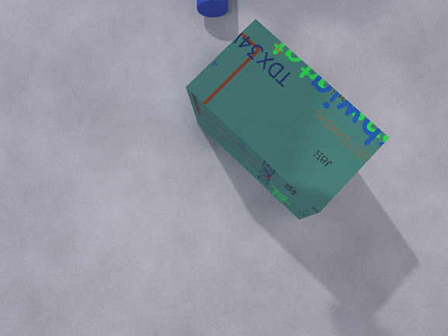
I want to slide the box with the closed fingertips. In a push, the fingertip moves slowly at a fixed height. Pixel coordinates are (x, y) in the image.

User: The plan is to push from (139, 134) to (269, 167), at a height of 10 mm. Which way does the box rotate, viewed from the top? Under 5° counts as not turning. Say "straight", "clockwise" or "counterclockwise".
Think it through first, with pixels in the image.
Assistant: In the image, it goes mostly right.
The center of mass is at (279, 130). Projected to the push's height, it's at (276, 139).
The push's line passes below the center of mass.
Pushing right, below the center of mass, turns it counterclockwise.
Answer: counterclockwise
